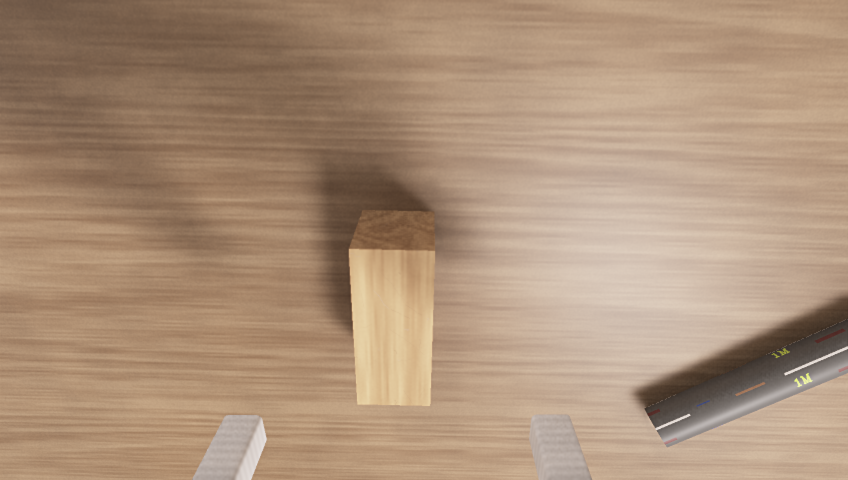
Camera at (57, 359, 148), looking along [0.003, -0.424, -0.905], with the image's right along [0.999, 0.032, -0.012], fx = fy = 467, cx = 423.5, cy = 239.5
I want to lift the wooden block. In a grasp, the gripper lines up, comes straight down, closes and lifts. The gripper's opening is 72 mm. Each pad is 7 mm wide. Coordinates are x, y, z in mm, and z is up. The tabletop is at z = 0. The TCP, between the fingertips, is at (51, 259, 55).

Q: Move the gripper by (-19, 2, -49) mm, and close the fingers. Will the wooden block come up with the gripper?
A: Yes

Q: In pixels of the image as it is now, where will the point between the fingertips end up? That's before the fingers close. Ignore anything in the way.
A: (352, 315)

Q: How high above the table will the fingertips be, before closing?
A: 6 mm
